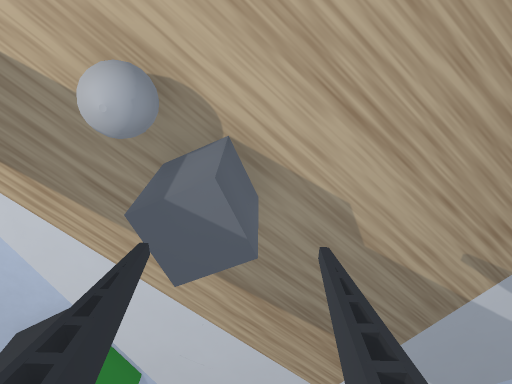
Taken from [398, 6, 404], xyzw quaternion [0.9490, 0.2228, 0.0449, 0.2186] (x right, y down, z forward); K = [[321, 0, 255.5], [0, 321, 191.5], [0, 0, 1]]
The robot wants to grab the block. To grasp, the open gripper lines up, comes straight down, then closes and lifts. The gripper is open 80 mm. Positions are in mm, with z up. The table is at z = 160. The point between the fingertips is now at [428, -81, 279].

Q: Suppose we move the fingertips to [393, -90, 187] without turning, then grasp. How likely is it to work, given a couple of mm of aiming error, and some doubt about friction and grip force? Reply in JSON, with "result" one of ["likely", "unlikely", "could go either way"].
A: {"result": "could go either way"}

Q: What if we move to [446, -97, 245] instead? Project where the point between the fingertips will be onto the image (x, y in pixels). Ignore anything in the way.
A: [254, 246]

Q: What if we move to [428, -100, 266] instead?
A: [220, 262]

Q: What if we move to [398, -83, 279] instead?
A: [172, 229]

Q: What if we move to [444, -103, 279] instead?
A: [244, 293]
